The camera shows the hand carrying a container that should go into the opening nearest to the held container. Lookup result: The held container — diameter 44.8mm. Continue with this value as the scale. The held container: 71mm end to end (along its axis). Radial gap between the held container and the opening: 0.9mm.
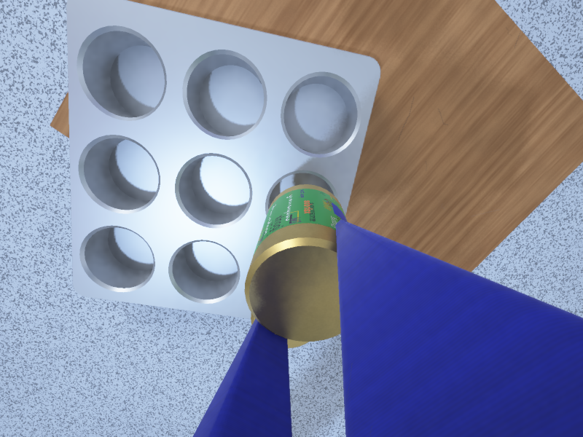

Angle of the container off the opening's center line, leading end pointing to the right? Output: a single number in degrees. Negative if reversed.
6
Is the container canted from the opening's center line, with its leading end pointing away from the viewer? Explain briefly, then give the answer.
If it were straight, the container would be seen about 18° from end-on
It's seen about 22° from end-on
Its back end leans 22 - 18 = 4° away from the viewer, so its leading end points toward the viewer
So: No
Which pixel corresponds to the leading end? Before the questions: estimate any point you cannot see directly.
(305, 220)
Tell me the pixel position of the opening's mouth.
(302, 207)
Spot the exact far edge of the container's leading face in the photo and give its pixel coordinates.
(314, 250)
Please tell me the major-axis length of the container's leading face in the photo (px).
70
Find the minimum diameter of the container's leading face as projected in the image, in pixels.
64
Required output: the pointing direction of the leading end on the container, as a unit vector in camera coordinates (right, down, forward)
[0.03, -0.37, 0.93]
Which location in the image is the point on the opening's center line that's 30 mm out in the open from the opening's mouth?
(306, 220)
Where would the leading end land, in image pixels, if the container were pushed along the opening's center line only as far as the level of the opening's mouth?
(301, 208)
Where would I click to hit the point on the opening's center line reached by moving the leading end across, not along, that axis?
(306, 219)
